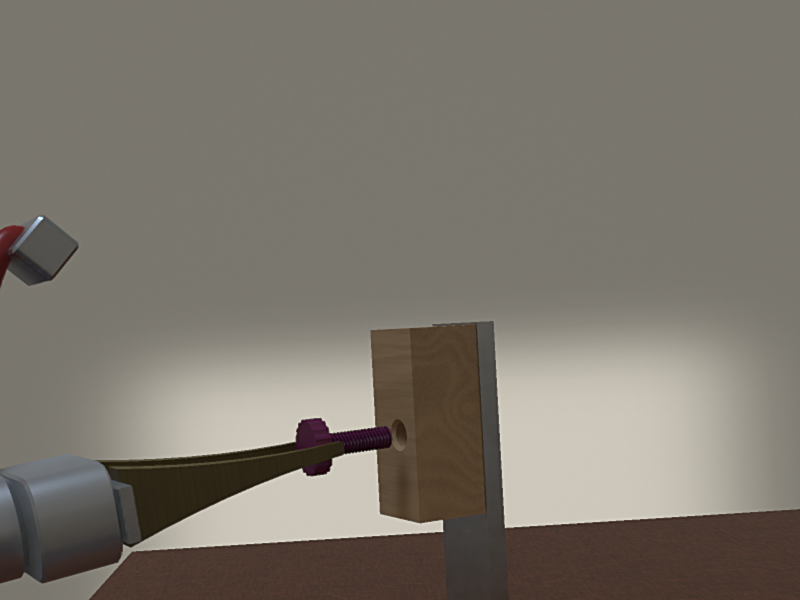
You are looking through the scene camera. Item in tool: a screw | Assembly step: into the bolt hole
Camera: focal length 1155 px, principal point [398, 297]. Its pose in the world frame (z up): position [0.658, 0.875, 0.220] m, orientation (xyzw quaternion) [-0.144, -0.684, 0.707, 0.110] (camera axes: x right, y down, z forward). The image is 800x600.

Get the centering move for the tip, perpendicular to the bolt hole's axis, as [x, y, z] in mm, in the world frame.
[0.7, -4.4, -0.1]

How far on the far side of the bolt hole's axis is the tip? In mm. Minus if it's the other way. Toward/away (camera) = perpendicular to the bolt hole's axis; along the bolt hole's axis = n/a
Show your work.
Tip at [387, 436], bolt hole at [398, 435]
Gap along the axis ≈ 9.4 mm
Pushed straight in, it lands at [403, 435]
Its miss has a component of 4.2 px closer to the camera
Scale that way ≈ 0.95 px/mm
Offset = 4.2 / 0.95 = 4.4 mm
Answer: -4.4

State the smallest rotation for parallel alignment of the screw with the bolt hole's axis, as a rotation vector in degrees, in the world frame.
[0, -2, 3]

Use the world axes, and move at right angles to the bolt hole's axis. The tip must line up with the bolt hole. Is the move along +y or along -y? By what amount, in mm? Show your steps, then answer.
Move down in the image ≈ -0.4 mm, along [-0.02, 0.11, -0.99]
Move farther from the camera ≈ 4.4 mm, along [0.17, -0.98, -0.11]
y: -0.4 × 0.11 + 4.4 × -0.98 = -4.4 mm
Answer: 4.4 mm -y

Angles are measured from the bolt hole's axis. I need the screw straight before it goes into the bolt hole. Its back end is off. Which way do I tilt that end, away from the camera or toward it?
Toward the camera.

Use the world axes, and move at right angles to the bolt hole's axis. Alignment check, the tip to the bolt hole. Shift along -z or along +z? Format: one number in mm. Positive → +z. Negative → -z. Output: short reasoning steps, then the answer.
Move down in the image ≈ -0.4 mm, along [-0.02, 0.11, -0.99]
Move farther from the camera ≈ 4.4 mm, along [0.17, -0.98, -0.11]
z: -0.4 × -0.99 + 4.4 × -0.11 = -0.1 mm
Answer: -0.1

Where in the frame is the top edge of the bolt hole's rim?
[397, 423]

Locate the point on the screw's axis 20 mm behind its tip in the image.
[352, 441]

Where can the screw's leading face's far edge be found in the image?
[382, 437]

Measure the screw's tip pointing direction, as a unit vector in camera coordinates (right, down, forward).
[0.89, -0.07, 0.46]

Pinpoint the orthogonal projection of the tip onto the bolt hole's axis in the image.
[383, 436]

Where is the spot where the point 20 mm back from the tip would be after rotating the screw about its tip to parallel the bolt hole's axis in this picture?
[353, 440]
